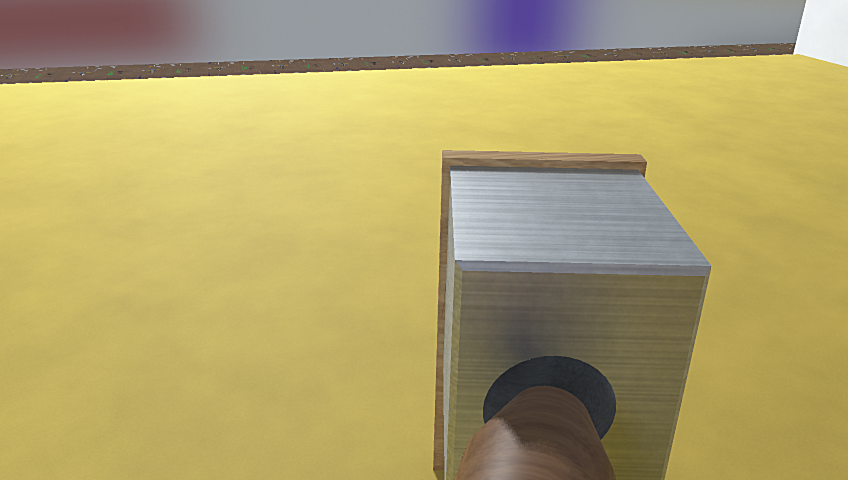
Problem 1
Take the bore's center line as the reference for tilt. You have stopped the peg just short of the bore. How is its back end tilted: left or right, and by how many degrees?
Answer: Left, 15°

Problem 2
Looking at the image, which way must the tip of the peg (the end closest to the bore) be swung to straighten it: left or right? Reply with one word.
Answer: left

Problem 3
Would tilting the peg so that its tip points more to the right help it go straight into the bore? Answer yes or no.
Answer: no

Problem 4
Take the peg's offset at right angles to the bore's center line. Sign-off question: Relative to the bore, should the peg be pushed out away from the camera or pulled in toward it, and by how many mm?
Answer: Out away from the camera, 6.4 mm

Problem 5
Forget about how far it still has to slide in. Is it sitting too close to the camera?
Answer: Yes

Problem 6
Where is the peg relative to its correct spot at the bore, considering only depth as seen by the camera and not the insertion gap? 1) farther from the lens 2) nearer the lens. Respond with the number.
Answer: 2

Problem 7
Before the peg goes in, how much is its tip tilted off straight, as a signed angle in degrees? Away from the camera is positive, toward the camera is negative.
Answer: +4°
